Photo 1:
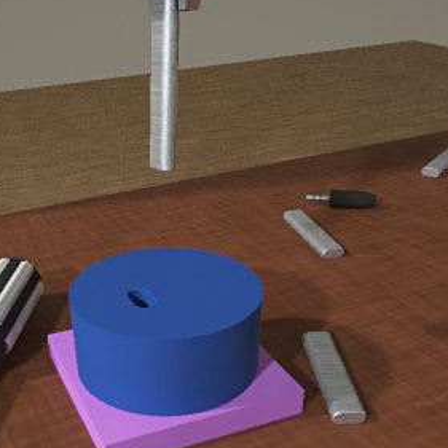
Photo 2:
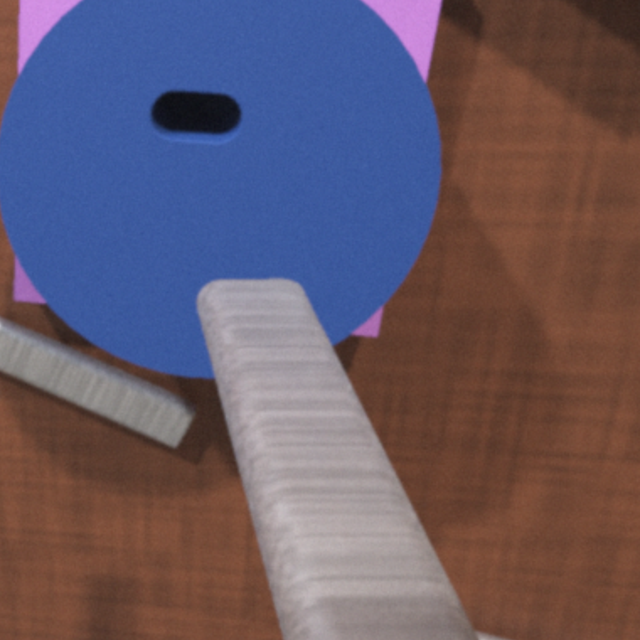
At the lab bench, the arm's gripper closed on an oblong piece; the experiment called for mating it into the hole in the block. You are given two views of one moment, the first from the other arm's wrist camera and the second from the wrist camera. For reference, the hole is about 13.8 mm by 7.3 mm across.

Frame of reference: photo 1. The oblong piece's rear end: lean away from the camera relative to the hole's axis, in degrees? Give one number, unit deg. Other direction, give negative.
+11

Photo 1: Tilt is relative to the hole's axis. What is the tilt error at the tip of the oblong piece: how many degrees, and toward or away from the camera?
11° toward the camera
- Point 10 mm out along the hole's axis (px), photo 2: (195, 130)
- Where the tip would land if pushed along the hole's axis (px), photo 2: (237, 196)
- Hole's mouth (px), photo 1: (141, 297)

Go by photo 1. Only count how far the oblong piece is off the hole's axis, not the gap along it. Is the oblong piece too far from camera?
Yes

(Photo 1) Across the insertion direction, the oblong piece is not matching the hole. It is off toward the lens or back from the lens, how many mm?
Back from the lens, 11.3 mm.
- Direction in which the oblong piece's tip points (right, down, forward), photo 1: [-0.02, 0.91, 0.42]
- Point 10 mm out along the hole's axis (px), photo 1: (140, 271)

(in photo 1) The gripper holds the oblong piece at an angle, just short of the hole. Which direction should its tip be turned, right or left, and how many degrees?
Right, 3 degrees

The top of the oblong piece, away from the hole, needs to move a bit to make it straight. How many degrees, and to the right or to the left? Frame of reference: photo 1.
3° to the left
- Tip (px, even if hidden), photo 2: (250, 299)
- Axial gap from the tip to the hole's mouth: 41.0 mm
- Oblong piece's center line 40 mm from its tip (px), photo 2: (361, 593)

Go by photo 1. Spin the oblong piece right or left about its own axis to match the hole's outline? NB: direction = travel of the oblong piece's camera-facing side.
Left
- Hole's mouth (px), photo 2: (196, 117)
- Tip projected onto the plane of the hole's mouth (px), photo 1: (165, 281)
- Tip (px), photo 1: (162, 169)
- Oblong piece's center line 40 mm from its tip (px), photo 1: (165, 31)

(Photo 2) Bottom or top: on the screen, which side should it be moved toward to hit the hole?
top

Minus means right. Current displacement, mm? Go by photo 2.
-7.1 mm

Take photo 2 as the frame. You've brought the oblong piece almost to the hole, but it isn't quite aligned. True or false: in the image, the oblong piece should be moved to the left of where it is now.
True
